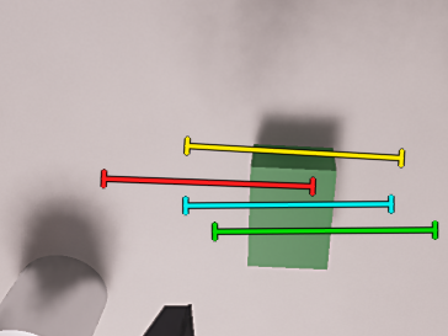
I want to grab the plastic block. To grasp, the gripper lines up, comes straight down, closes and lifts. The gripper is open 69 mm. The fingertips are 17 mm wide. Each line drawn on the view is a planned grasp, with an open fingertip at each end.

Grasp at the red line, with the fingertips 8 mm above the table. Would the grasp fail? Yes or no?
Yes
